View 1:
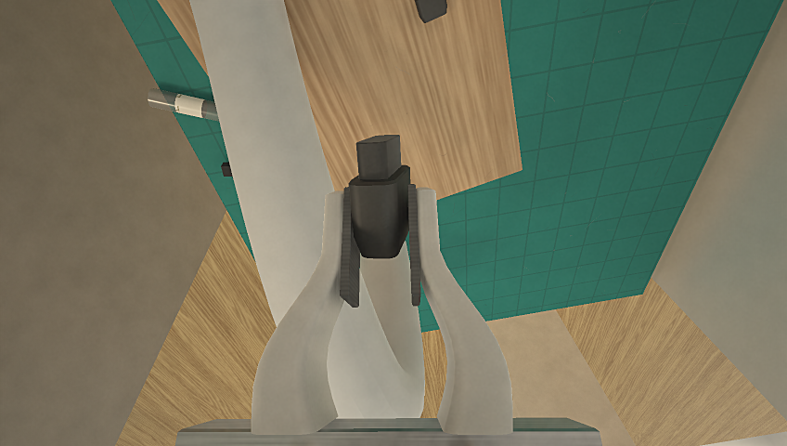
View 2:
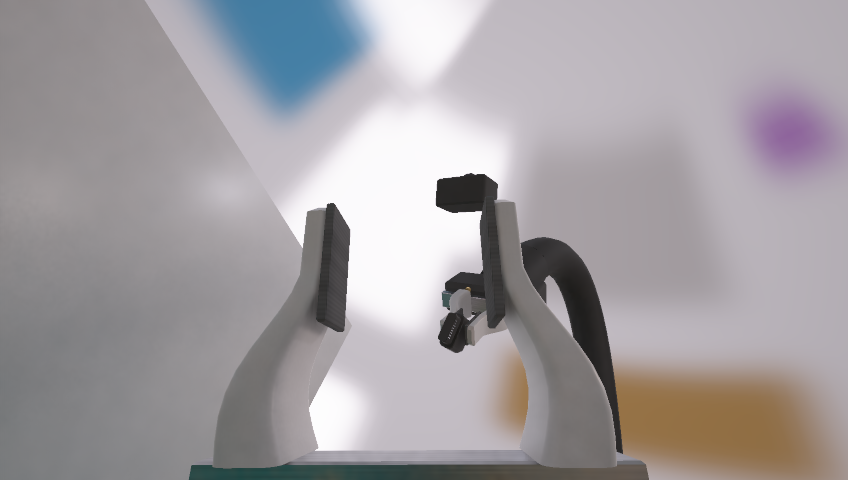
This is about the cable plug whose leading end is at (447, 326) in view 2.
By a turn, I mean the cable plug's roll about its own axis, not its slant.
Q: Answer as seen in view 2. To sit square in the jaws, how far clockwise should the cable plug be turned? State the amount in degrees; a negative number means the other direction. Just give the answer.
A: -10
